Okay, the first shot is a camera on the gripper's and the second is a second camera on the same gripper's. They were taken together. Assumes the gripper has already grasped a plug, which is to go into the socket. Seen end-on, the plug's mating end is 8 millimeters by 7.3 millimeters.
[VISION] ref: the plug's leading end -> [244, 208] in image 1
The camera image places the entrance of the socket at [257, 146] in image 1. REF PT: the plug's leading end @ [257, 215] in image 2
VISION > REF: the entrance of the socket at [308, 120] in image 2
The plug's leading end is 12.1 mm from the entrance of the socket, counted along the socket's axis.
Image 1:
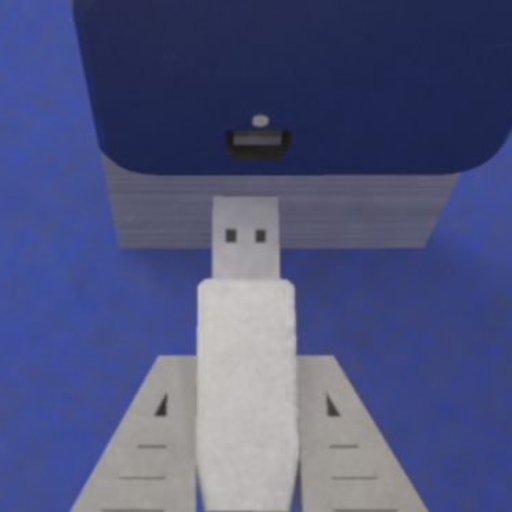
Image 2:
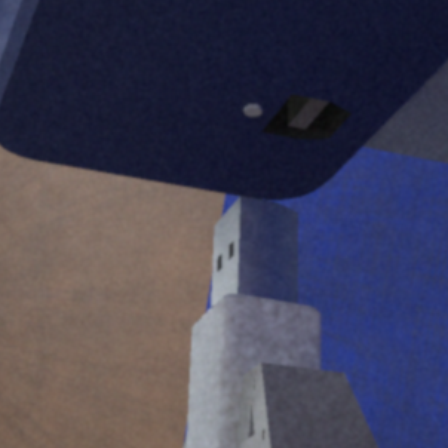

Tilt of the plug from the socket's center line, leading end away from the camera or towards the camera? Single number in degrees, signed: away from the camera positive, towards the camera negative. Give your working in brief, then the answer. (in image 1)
If it were straight, the plug would be seen about 64° from end-on
It's seen about 62° from end-on
Its back end leans 64 - 62 = 2° towards the camera, so its leading end points away from the camera
Answer: 2

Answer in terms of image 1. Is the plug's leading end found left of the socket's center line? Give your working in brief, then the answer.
Leading end at [244, 208], socket at [257, 146]
Gap along the axis ≈ 12.1 mm
Pushed straight in, it lands at [242, 125]
Its miss has a component of 14.2 px left
Scale that way ≈ 7.51 px/mm
Offset = 14.2 / 7.51 = 1.9 mm
Answer: yes

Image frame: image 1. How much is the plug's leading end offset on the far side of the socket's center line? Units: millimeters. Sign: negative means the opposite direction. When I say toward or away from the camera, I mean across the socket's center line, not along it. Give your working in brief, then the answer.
Image 1: leading end at [244, 208], socket at [257, 146]
Image 2: leading end at [257, 215], socket at [308, 120]
Let g be the gap along the axis, d the offset away from image 1's camera, and s the offset to the right in image 1
s ≈ -1.9 mm
In image 1 it looks 7.8 mm out along the axis: 0.87 g + 0.49 d = 7.8
In image 2 it looks -5.9 mm across the axis (right is positive): 0.92 d + 0.39 s = -5.9
Solving: g = 12.1 mm, d = -5.6 mm
Answer: -5.6

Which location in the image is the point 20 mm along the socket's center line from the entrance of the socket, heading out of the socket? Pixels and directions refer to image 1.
[260, 282]

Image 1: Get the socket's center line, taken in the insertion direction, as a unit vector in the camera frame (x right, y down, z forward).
[0.00, -0.92, 0.39]

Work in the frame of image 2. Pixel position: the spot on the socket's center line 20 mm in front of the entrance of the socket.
[313, 280]

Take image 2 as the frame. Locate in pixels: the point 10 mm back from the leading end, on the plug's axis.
[255, 299]

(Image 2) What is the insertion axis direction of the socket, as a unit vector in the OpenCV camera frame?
[0.00, -0.92, 0.39]

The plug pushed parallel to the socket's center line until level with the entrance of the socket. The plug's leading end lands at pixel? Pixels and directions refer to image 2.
[256, 120]

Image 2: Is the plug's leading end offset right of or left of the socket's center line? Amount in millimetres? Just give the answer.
5.9 mm left

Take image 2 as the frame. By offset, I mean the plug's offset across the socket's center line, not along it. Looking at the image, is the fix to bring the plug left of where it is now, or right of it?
The fix is to bring it right.
